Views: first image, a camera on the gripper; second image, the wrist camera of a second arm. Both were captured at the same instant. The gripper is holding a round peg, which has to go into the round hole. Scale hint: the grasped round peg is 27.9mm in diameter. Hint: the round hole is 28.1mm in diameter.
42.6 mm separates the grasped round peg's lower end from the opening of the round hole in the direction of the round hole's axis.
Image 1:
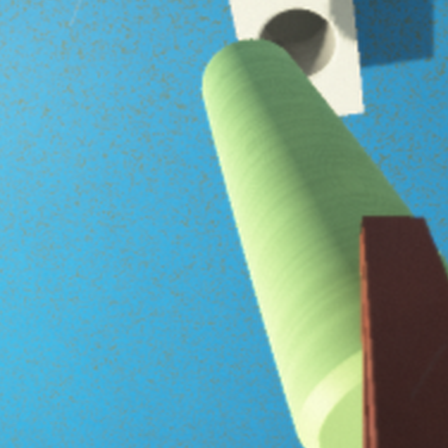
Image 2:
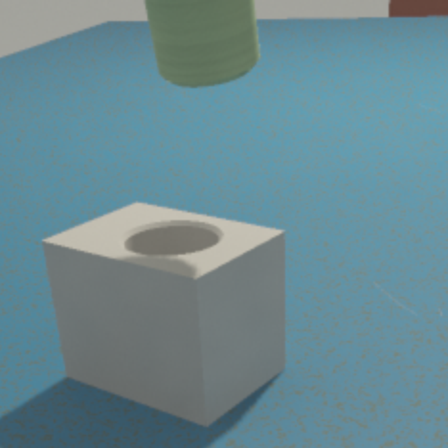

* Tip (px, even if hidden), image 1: x=249, y=82
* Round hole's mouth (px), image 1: x=297, y=45
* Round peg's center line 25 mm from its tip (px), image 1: x=265, y=113
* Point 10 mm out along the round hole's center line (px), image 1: x=298, y=54
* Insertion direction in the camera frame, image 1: [-0.08, -0.72, 0.69]
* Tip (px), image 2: x=210, y=70
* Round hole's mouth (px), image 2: x=171, y=237
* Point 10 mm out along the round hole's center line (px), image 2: x=168, y=202
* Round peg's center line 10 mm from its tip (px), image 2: x=204, y=30
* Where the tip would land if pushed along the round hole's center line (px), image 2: x=218, y=225
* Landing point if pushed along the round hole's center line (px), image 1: x=253, y=37
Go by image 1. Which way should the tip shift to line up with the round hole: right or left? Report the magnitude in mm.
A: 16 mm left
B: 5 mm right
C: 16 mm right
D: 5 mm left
C
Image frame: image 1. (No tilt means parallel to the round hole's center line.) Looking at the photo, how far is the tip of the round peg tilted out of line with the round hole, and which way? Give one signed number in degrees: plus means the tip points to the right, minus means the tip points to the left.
-11.2°
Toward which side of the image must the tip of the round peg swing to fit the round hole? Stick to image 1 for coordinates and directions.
Right
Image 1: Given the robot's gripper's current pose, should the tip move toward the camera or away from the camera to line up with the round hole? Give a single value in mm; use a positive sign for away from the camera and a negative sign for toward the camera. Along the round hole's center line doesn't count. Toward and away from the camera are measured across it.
4
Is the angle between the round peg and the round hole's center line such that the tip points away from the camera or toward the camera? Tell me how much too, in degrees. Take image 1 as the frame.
3.1° away
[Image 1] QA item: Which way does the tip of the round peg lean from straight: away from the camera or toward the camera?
The tip leans 3.1° away from the camera.
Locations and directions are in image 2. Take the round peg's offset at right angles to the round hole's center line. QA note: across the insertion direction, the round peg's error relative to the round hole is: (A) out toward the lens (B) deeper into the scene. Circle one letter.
B
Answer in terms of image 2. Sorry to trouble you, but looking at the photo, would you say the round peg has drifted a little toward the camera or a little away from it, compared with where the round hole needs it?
away
